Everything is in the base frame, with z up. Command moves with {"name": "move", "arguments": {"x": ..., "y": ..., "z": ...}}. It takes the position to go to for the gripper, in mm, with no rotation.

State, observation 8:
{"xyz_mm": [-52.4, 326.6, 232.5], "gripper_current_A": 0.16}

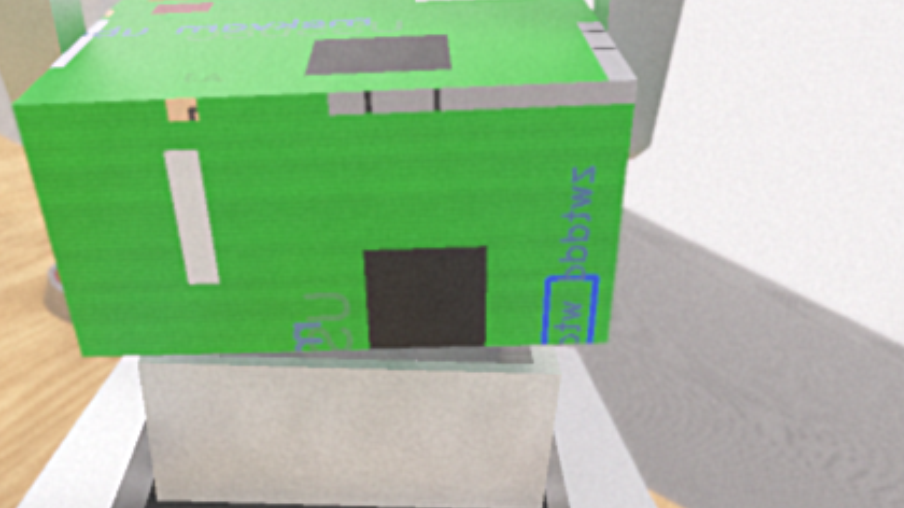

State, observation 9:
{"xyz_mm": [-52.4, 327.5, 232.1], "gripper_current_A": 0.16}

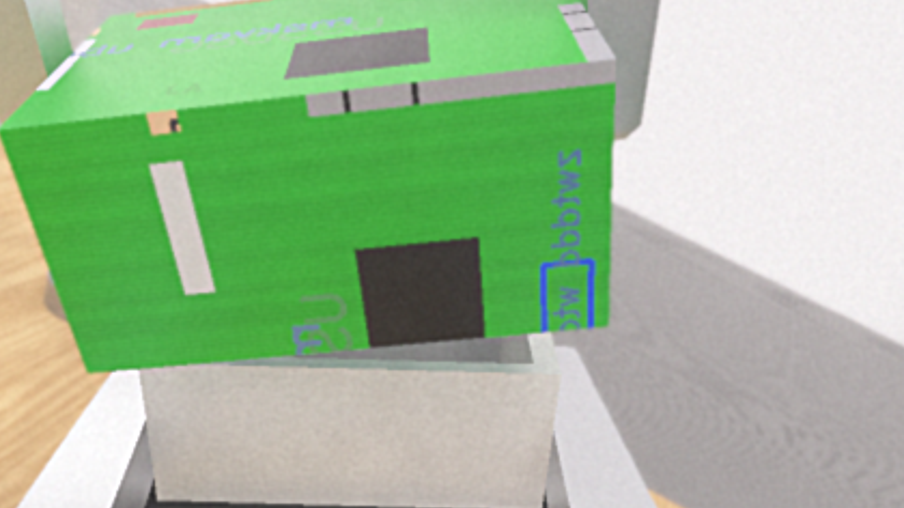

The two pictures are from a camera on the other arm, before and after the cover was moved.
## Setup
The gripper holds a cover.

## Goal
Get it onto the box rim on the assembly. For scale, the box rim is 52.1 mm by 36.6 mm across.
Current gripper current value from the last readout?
0.16 A
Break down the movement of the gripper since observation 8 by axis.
[0.0, 0.9, -0.4]
